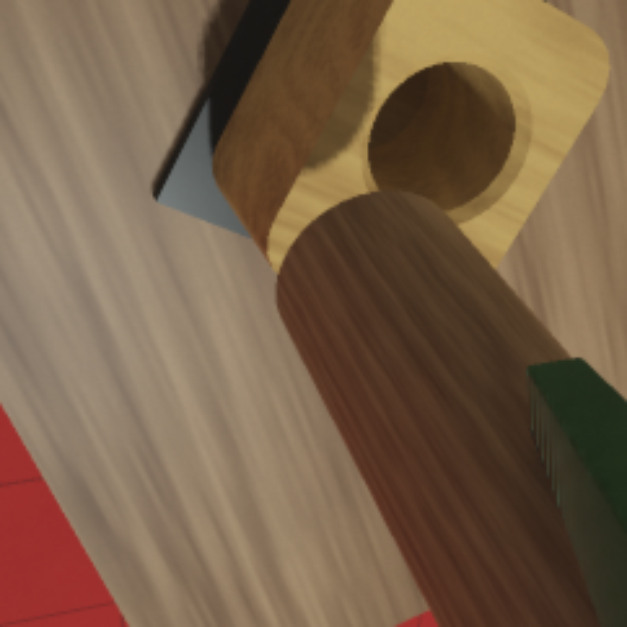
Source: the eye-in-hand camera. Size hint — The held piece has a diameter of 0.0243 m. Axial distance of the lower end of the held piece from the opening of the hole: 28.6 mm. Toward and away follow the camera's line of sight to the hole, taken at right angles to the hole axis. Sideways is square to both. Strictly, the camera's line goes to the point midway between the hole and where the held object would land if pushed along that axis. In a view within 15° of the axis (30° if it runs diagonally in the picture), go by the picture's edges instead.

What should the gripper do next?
Swing the held piece's tail end 5.0 degrees up in the image and 4.9 degrees closer to the camera, pivoting on its leading end. Shift the held piece 20.4 mm up in the image and 13.9 mm farther from the camera. Then slide it straight in.
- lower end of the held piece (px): [369, 276]
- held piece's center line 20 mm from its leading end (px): [438, 378]
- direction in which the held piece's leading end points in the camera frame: [-0.26, -0.51, 0.82]
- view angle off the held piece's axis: 41.1 degrees
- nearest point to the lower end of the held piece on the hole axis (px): [548, 217]
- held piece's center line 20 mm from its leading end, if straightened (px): [440, 359]
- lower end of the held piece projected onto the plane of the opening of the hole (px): [296, 191]
